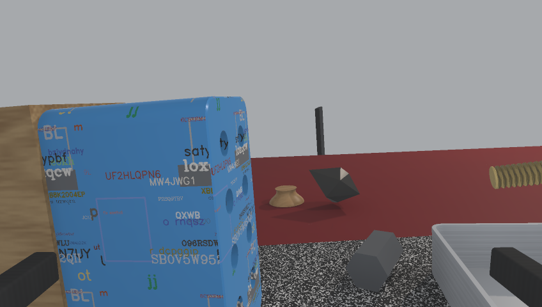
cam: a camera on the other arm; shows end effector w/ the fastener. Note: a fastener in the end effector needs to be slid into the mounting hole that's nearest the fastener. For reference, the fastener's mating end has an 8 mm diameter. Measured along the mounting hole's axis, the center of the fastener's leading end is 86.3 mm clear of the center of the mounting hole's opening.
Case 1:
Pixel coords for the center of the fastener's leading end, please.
(492, 177)
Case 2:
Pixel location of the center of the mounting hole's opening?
(245, 185)
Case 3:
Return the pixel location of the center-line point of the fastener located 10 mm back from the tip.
(527, 174)
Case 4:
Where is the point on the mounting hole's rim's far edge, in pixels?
(247, 185)
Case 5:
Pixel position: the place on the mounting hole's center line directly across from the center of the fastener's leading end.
(492, 177)
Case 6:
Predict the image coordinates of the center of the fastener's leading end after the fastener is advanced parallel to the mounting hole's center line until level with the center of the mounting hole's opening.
(245, 185)
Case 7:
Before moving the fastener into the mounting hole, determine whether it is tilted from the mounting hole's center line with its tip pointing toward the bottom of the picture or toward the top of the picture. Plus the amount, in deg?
5° down
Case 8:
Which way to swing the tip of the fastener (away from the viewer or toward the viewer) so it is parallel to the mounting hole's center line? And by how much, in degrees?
10° toward
